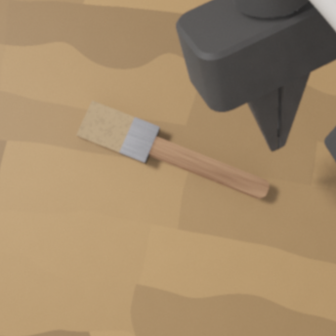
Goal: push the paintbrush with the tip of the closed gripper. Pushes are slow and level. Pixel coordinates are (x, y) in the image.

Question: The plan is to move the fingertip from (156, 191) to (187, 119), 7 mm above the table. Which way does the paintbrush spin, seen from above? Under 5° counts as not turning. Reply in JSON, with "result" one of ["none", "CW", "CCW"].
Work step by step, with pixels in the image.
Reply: In the image, it goes mostly up.
The center of mass is at (159, 149).
The push's line passes right of the center of mass.
Pushing up, right of the center of mass, turns it counterclockwise.
Answer: {"result": "CCW"}
